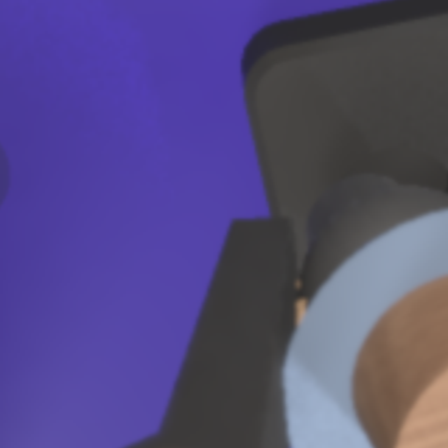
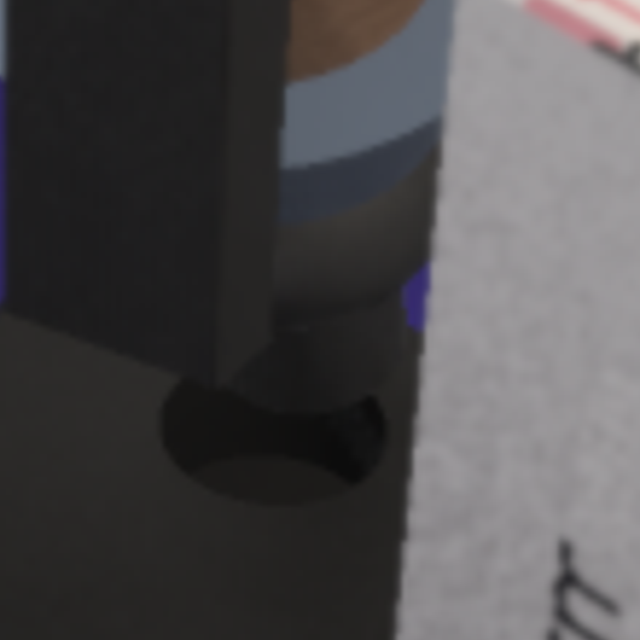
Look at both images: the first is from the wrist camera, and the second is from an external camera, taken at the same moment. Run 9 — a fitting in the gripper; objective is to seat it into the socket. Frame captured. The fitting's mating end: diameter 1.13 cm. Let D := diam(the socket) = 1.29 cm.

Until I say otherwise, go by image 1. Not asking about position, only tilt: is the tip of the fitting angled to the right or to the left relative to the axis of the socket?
Left

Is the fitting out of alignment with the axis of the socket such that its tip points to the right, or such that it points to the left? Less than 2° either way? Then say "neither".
Left

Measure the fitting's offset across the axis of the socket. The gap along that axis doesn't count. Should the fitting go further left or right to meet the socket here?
right

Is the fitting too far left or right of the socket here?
left

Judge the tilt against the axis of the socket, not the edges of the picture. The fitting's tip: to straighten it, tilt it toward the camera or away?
Away, by 6°.
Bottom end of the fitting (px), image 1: (360,224)
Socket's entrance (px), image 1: (396,207)
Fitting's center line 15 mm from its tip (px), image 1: (405,292)
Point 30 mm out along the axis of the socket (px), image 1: (437,338)
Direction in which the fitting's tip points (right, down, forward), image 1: [-0.33, -0.42, 0.84]
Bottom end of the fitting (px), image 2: (309,342)
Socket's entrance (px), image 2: (273,427)
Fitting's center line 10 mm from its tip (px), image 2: (293,221)
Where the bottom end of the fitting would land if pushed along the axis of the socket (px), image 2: (305,386)
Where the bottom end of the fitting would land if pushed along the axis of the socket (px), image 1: (356,212)
